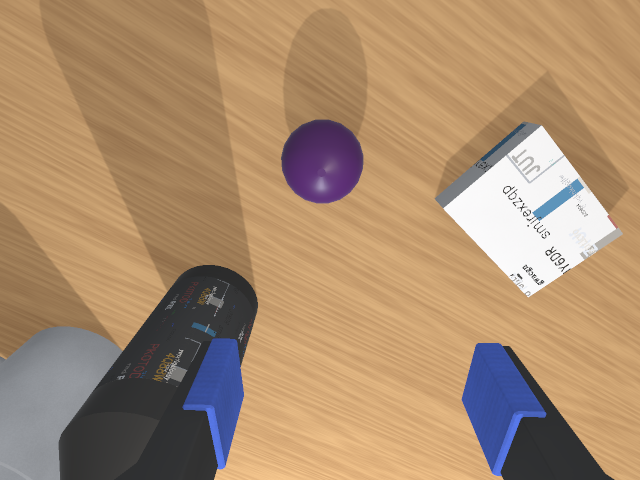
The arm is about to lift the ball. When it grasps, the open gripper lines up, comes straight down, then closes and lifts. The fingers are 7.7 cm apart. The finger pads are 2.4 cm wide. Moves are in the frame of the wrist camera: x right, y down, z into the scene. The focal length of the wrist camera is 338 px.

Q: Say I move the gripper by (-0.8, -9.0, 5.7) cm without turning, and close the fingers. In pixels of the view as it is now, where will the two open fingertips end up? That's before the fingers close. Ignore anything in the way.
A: (252, 149) and (403, 150)

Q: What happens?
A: It's held firmly, and lifts cleanly.

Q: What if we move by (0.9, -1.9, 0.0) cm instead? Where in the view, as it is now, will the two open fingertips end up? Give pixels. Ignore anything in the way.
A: (268, 312) and (495, 315)

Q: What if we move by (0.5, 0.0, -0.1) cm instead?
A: (255, 369) and (484, 373)
